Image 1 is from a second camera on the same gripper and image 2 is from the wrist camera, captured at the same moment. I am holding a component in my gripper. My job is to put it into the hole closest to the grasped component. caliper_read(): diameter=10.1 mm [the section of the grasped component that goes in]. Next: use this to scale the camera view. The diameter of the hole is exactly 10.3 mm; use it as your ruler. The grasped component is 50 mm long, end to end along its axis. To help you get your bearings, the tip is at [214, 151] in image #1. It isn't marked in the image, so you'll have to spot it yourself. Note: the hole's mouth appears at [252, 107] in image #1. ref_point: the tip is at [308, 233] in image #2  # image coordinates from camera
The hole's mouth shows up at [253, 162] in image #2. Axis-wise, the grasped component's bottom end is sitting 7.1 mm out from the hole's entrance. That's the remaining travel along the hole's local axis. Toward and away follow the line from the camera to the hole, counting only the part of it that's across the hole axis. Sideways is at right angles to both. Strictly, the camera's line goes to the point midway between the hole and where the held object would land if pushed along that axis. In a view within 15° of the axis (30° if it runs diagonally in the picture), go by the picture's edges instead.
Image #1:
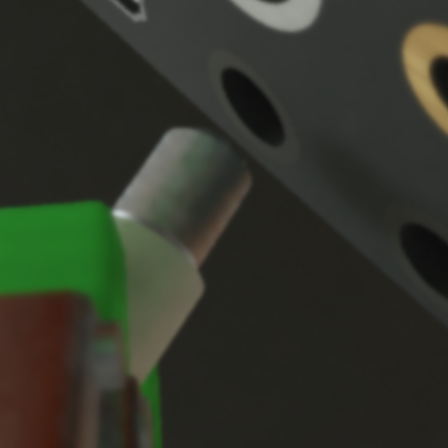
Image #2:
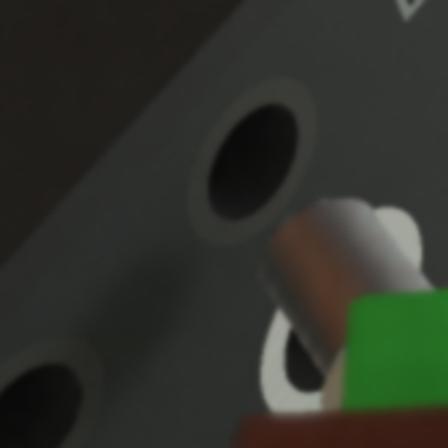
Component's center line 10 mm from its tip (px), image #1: [164, 225]
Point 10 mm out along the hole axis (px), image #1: [179, 160]
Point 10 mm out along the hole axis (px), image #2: [351, 217]
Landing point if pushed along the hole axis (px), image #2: [240, 194]
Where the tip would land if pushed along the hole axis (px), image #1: [267, 112]
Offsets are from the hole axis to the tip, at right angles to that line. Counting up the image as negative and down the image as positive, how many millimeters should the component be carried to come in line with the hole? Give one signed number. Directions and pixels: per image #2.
-2.7 mm
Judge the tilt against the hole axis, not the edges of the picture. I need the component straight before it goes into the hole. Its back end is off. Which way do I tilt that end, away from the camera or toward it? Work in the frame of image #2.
Away from the camera.
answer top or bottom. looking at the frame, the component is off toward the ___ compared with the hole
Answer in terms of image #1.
bottom
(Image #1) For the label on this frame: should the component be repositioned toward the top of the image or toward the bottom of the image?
Top
